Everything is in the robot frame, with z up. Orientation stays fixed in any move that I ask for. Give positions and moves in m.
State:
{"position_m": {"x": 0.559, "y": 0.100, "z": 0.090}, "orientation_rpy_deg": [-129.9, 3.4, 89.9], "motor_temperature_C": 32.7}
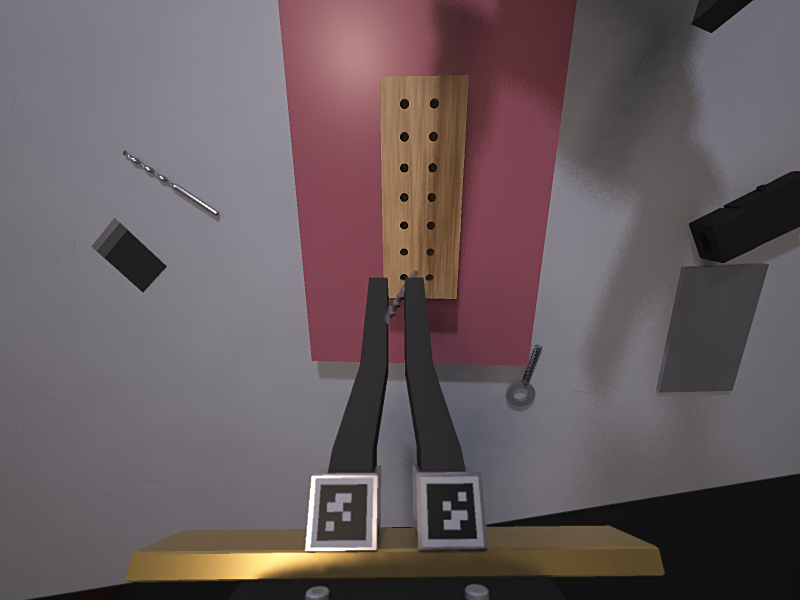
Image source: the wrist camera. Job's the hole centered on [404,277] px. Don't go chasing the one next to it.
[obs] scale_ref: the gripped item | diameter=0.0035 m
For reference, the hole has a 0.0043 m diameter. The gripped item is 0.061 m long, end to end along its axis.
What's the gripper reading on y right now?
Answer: 0.100
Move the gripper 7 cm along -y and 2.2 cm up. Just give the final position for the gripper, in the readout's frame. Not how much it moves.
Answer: {"x": 0.559, "y": 0.030, "z": 0.112}
